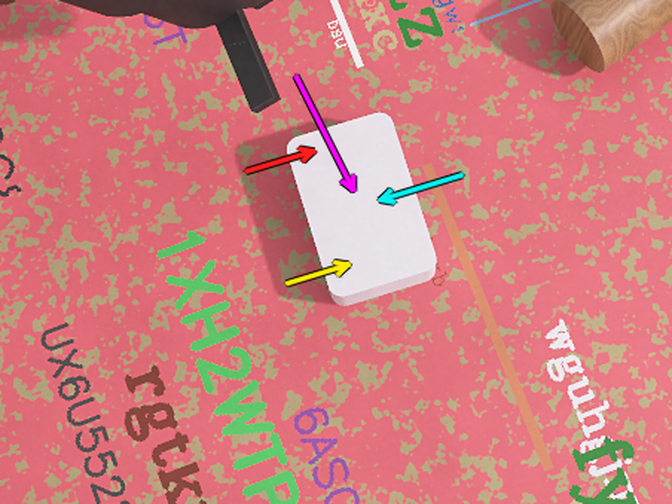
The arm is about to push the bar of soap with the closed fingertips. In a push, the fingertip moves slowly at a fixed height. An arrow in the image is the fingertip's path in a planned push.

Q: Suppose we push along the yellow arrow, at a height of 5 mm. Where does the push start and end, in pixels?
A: From (287, 283) to (348, 264)

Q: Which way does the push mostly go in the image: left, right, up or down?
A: right

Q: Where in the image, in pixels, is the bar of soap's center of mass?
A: (362, 209)

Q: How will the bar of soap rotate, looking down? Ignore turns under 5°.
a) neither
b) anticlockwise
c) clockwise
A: b
